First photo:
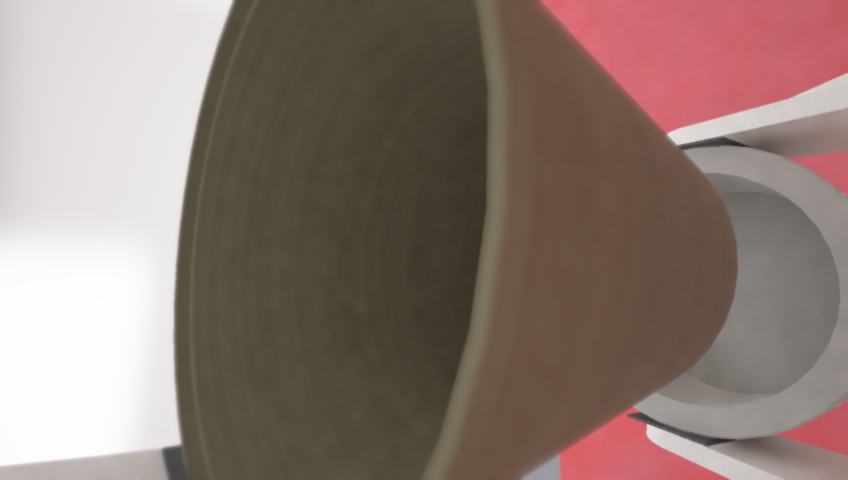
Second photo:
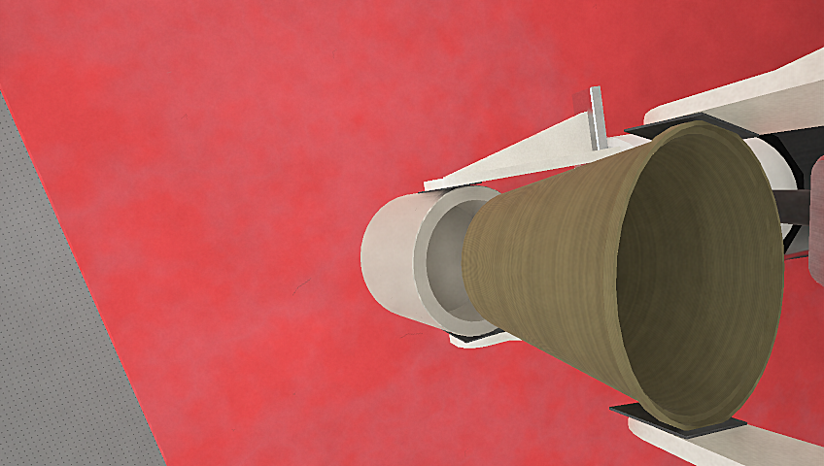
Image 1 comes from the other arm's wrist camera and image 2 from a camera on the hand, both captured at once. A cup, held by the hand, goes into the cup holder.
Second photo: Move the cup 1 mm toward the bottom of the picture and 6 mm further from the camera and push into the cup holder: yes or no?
Yes. It's already straight, so go ahead.
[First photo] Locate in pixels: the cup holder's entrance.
(688, 286)
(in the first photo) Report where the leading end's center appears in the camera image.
(591, 262)
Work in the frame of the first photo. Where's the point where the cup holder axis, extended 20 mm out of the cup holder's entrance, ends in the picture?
(642, 282)
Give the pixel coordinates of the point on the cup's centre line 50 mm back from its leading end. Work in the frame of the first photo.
(347, 233)
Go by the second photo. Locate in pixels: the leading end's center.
(517, 260)
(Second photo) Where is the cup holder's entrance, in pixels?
(478, 260)
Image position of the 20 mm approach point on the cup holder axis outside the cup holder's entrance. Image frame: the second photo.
(512, 263)
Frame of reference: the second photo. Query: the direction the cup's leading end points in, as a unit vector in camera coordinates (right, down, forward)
[-0.49, 0.00, 0.87]
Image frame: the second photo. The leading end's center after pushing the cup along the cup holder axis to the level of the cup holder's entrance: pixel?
(466, 256)
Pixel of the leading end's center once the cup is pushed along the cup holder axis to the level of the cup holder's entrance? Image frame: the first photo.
(664, 271)
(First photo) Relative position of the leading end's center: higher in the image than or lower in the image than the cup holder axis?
higher
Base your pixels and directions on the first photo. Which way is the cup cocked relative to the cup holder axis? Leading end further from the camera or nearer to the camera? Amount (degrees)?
0°
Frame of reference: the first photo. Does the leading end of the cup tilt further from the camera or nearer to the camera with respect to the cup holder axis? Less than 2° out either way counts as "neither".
neither
